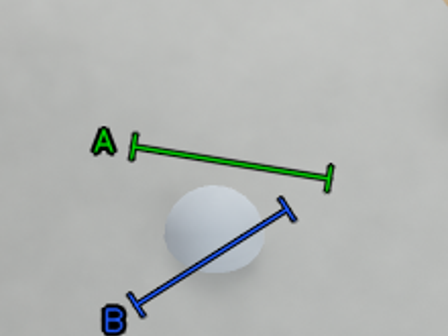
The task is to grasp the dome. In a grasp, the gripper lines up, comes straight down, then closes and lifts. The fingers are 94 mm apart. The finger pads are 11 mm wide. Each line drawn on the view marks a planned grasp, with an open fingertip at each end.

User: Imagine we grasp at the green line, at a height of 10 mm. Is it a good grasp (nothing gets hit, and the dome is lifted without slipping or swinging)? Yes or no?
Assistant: No
